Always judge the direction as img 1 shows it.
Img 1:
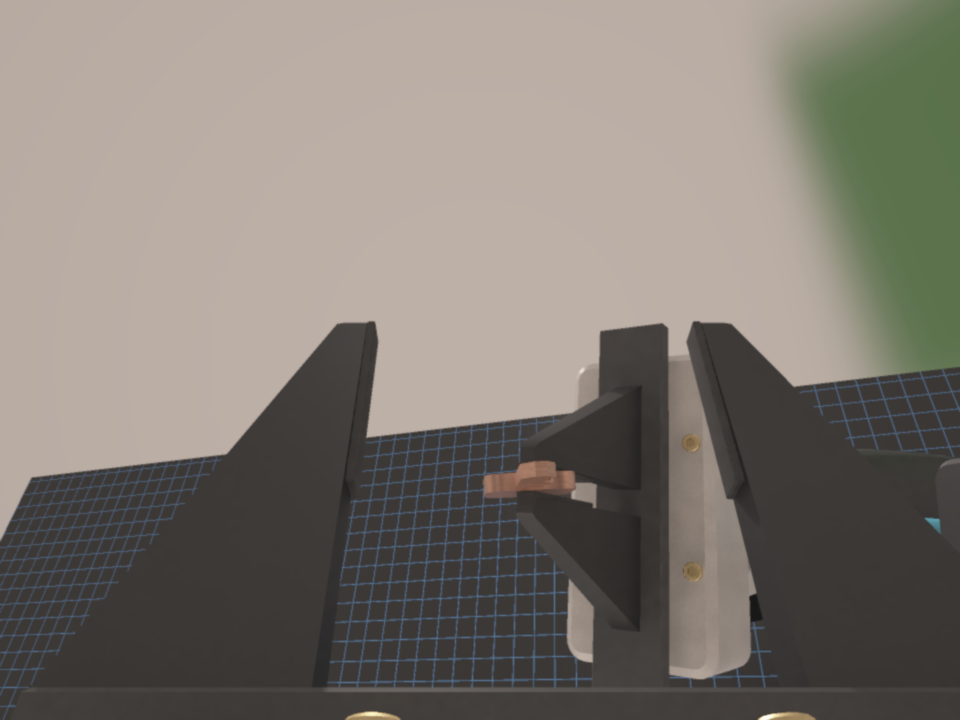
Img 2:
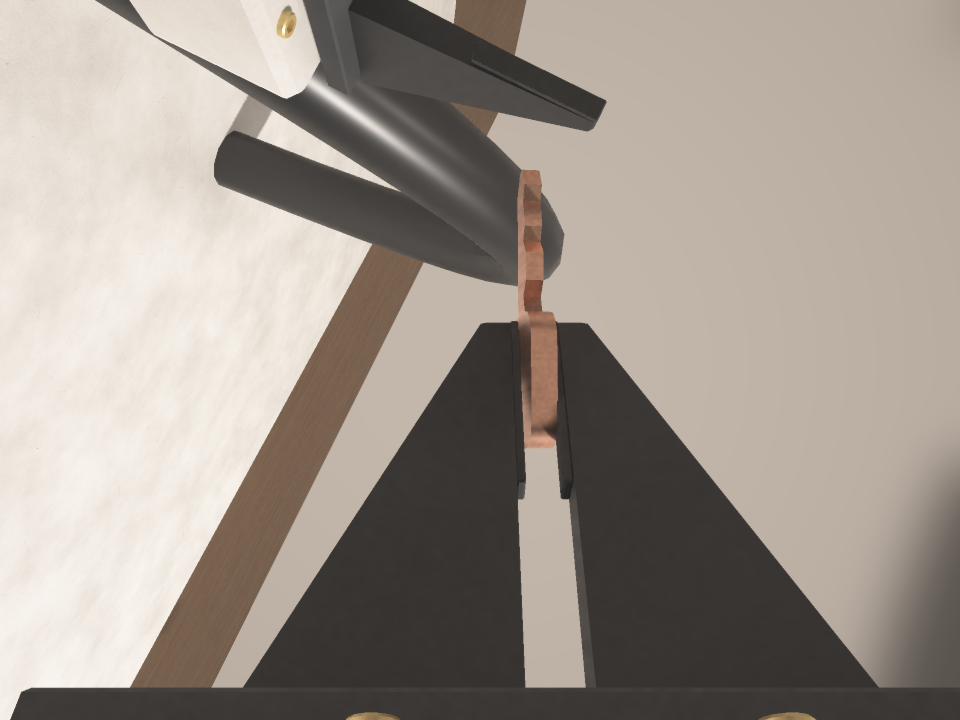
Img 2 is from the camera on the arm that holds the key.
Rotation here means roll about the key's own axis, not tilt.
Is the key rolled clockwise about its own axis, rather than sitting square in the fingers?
no
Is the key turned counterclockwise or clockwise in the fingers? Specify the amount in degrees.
6° counterclockwise
